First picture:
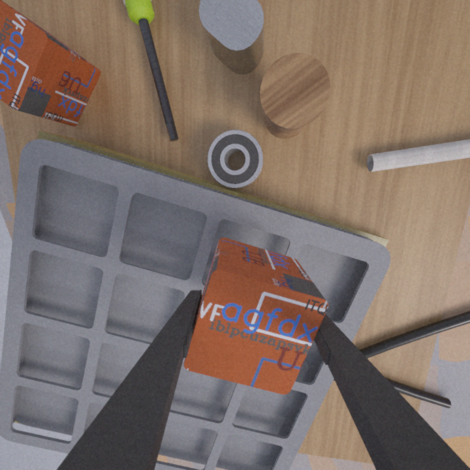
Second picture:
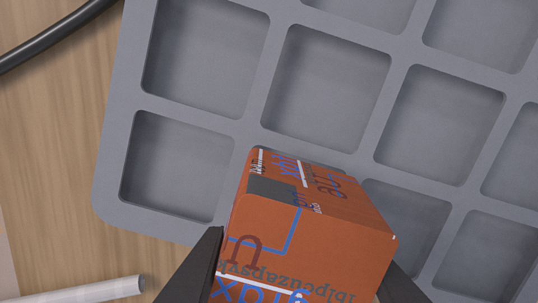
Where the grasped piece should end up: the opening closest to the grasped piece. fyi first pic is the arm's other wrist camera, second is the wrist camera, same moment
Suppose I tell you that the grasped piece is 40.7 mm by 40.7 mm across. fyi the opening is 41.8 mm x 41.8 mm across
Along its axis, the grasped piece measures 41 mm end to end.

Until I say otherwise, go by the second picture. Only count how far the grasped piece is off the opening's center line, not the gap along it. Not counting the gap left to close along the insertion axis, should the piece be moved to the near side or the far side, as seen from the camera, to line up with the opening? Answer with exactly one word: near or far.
far
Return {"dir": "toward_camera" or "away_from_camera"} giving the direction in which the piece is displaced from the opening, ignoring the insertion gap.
{"dir": "toward_camera"}
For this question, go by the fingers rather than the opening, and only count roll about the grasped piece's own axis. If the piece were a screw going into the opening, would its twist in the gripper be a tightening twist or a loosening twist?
It would be a tightening twist of 14 degrees.
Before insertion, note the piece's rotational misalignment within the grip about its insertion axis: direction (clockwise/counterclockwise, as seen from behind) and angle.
Clockwise, 14°
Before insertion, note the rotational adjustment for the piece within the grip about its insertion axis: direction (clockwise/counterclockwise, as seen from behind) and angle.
Counterclockwise, 14°
